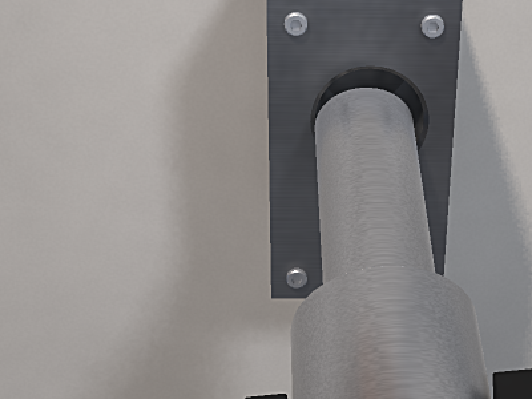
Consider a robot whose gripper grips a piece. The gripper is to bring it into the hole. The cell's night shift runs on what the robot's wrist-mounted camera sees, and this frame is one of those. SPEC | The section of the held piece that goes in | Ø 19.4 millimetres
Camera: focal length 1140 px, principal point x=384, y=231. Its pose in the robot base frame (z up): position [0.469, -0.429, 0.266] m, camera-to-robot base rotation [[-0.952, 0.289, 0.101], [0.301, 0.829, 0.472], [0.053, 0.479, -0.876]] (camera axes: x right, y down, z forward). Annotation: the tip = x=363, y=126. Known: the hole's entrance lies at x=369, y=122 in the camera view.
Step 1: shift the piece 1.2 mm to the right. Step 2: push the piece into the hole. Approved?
Not yet. Swing the piece's back end 17° toward the viewer, pivoting on its tip. Then make that move, and guide it straight in.
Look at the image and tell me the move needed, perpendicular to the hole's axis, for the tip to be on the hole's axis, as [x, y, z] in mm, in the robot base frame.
[-1.1, 0.6, 0.0]
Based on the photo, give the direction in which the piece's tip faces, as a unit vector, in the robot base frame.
[-0.06, -0.28, -0.96]
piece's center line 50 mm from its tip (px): x=383, y=320
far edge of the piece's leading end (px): x=367, y=163
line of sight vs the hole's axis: 23°
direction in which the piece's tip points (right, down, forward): [-0.08, -0.71, 0.70]
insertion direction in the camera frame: [-0.05, -0.48, 0.88]
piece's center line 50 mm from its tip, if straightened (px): x=375, y=252
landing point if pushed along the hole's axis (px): x=363, y=120
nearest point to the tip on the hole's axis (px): x=370, y=127
